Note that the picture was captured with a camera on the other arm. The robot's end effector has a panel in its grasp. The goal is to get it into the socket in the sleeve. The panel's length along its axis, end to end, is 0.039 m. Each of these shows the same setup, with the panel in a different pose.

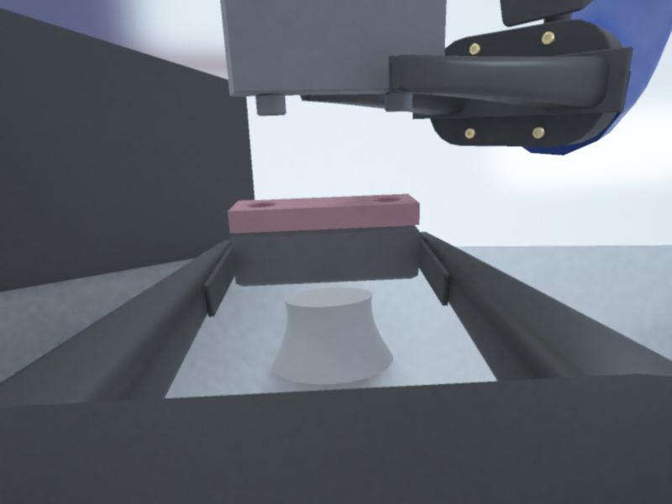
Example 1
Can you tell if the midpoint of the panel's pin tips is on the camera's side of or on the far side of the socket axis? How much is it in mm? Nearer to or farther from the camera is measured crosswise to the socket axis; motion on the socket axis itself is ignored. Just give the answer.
0 mm
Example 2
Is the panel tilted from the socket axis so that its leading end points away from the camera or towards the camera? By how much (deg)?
0°
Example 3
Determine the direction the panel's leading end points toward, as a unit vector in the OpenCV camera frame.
[0.04, 0.95, 0.29]

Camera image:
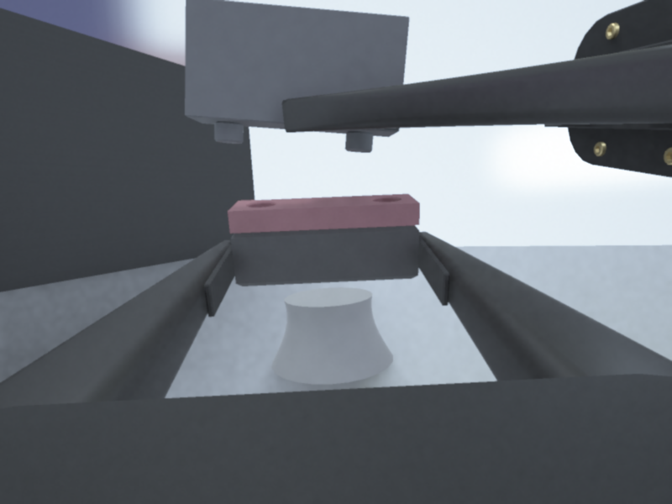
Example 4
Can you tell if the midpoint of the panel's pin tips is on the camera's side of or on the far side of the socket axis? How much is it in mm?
far side, 1 mm
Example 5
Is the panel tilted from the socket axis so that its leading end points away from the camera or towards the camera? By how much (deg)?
towards, 7°
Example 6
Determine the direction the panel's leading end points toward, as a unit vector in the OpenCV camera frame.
[-0.07, 0.98, 0.18]

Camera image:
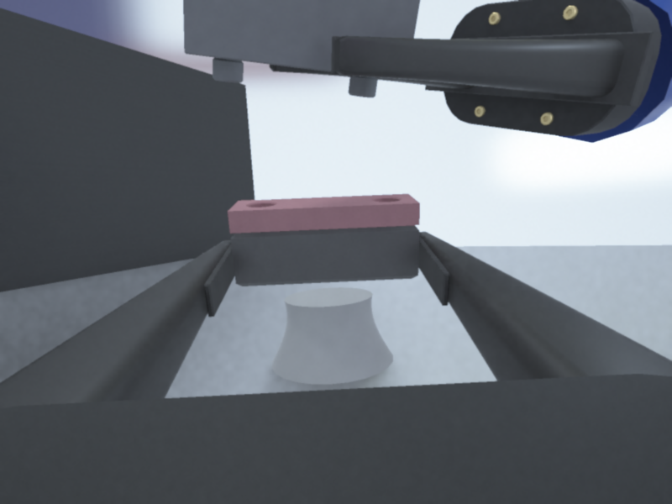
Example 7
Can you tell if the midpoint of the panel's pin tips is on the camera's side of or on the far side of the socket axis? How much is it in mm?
far side, 1 mm
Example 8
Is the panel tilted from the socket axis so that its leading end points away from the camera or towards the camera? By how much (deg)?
away, 7°
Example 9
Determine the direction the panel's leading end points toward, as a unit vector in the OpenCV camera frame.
[-0.11, 0.91, 0.39]
